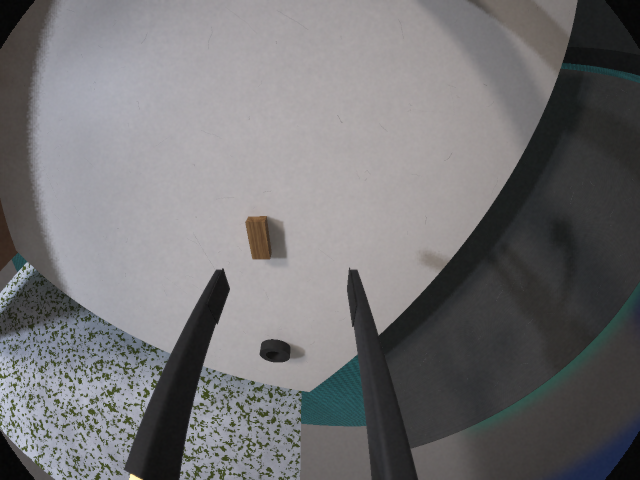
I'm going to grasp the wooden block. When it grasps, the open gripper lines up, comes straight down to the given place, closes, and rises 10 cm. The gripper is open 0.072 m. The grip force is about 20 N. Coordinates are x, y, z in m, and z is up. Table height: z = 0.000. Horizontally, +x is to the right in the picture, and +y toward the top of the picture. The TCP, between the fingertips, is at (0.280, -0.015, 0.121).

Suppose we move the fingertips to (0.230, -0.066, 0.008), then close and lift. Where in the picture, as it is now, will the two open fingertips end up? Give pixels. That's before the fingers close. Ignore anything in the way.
(226, 245) and (287, 244)

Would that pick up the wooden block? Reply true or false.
true
